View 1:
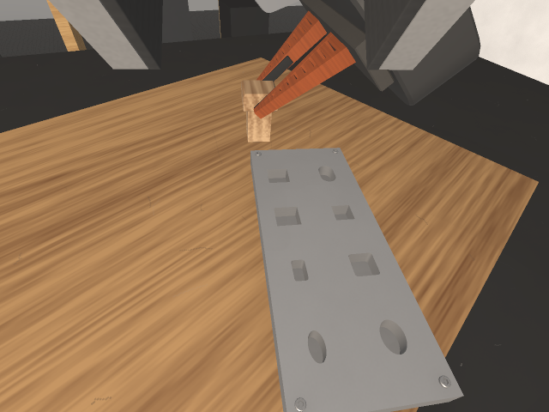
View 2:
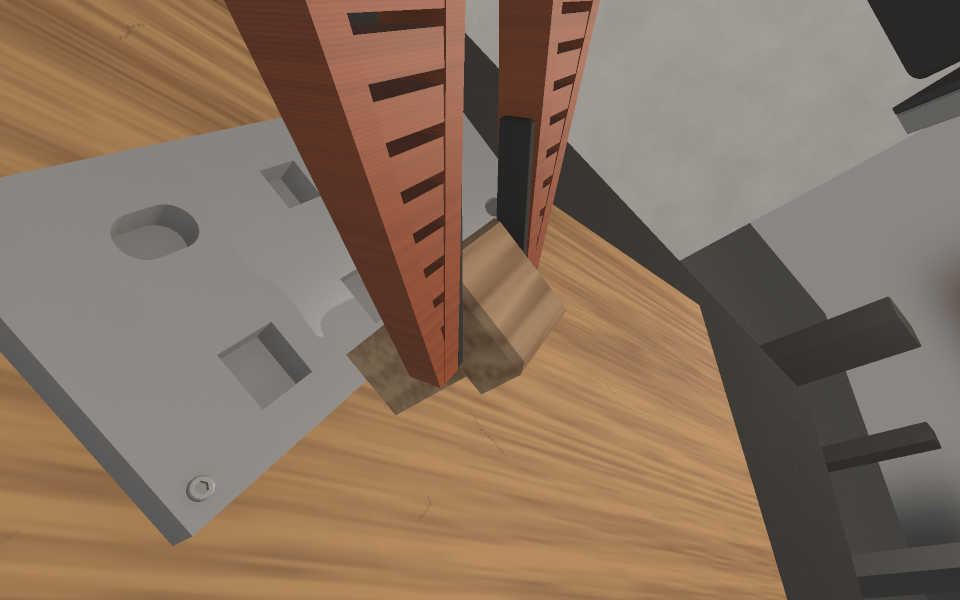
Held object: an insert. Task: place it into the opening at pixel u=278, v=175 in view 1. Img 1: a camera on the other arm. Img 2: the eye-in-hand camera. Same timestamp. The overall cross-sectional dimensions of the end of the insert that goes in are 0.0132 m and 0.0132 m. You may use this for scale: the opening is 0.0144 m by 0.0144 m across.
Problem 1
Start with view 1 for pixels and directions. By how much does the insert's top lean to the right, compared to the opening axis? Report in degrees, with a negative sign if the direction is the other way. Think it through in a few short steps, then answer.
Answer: Tip at (257, 135)
30 mm back along its center line: (259, 88)
If it were straight, that would be at (258, 88)
The difference has a component of 0.4 px to the right
At about 1.85 px/mm, that's 0.4 / 1.85 = 0.2 mm
Its top leans asin(0.2 / 30) = 0° that way
=> 0
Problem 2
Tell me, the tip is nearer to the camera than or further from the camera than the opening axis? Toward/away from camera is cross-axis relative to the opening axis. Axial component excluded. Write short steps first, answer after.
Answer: View 1: tip at (257, 135), opening at (278, 175)
View 2: tip at (392, 365), opening at (267, 363)
Let g be the gap along the axis, d the offset away from view 1's camera, and s the offset to the right in view 1
s ≈ -14.9 mm
In view 1 it looks 23.1 mm out along the axis: 0.77 g + 0.64 d + 0.03 s = 23.1
In view 2 it looks 14.4 mm out along the axis: 0.5 g - 0.83 d + 0.24 s = 14.4
Solving: g = 32.4 mm, d = -2.2 mm
=> nearer
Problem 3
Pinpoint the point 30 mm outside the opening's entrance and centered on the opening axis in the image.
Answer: (281, 139)
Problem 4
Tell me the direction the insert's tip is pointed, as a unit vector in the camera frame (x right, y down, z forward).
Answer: [-0.07, 0.69, 0.72]
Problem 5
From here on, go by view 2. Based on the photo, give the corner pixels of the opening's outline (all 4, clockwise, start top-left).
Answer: (216, 355), (271, 321), (312, 371), (262, 409)
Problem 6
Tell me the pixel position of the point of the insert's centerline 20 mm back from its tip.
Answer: (463, 317)
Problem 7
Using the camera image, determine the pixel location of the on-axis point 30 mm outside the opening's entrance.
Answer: (333, 303)
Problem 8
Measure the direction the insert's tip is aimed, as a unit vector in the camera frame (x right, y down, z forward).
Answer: [-0.65, 0.44, 0.62]
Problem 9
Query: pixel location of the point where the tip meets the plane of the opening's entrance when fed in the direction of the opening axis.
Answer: (310, 418)
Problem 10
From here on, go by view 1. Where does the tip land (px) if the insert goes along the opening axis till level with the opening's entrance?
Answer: (256, 176)
